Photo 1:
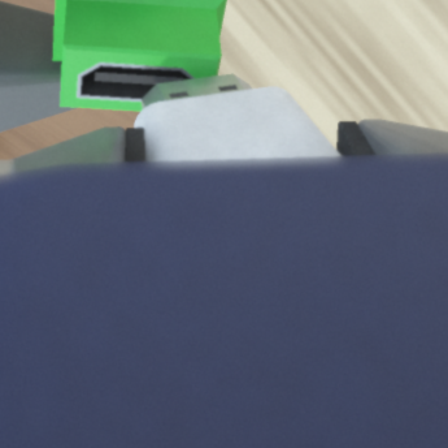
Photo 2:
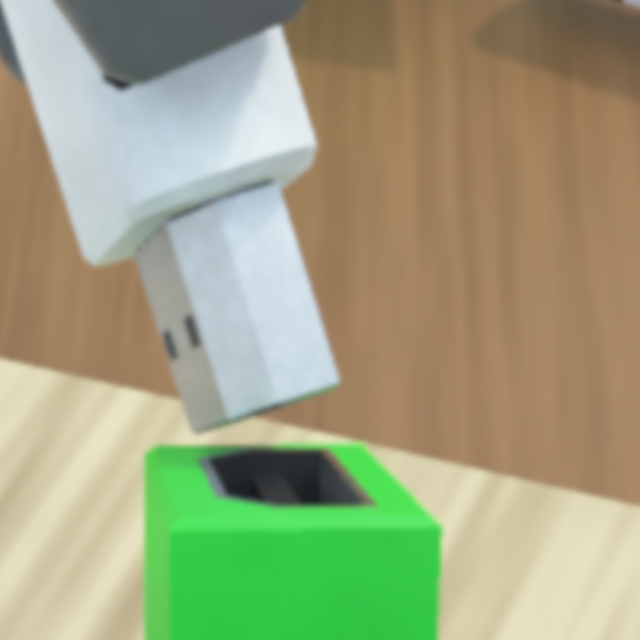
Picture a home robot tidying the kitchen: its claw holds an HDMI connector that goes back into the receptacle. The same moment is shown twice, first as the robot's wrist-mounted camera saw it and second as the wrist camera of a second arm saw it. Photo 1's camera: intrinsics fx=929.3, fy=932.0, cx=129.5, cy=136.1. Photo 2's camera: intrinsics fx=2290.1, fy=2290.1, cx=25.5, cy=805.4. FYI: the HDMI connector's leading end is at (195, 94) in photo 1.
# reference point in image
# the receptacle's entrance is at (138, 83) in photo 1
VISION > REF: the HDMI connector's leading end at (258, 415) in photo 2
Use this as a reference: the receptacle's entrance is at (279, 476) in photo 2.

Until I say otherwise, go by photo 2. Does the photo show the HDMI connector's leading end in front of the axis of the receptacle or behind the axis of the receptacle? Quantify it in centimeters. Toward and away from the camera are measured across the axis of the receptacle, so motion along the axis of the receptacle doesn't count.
behind, 0.71 cm

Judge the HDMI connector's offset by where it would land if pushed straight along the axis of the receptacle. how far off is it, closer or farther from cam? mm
farther, 7.1 mm

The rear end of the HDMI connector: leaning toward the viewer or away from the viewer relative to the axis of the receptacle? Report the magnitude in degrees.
away, 7°

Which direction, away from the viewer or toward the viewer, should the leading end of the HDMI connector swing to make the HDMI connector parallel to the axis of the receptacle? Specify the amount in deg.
away, 7°

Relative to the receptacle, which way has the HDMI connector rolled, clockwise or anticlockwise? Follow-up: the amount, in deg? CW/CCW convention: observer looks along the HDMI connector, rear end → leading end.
anticlockwise, 7°

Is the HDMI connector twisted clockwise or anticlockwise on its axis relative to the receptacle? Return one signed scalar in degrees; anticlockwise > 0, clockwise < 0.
7

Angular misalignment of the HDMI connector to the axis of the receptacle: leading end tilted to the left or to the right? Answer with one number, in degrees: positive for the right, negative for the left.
19

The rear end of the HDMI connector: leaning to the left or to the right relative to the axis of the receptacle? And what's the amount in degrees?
left, 19°
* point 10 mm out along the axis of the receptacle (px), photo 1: (139, 138)
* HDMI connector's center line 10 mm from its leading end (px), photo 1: (216, 128)
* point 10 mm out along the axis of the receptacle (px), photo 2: (283, 230)
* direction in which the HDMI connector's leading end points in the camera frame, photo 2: [0.32, 0.94, 0.13]
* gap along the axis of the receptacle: 0.16 cm
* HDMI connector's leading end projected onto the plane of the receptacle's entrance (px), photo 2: (257, 451)
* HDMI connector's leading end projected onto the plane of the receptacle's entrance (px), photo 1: (194, 85)
